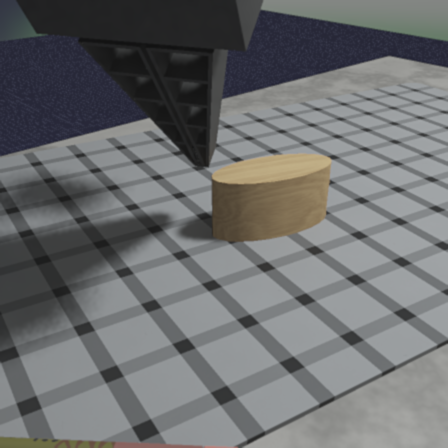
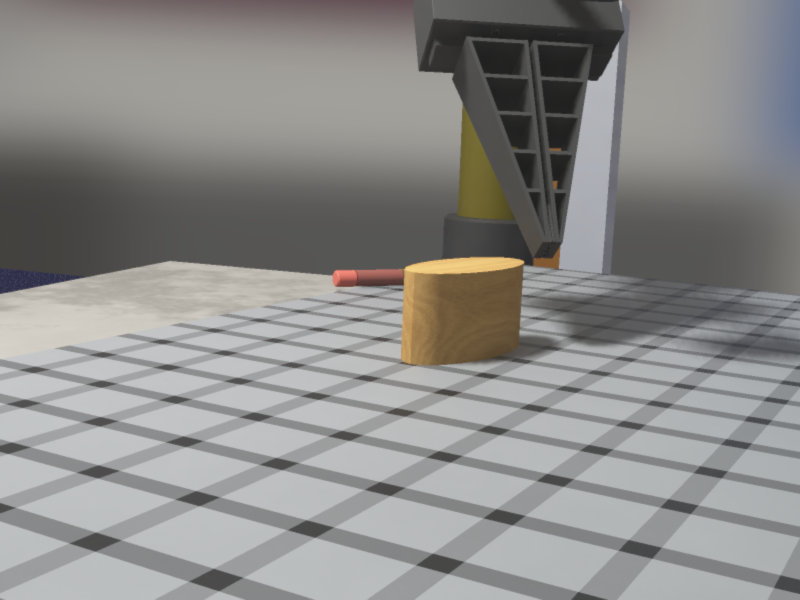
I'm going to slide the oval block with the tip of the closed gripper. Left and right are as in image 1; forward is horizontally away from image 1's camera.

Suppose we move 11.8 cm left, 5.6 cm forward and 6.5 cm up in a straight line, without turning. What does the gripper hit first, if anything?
Nothing
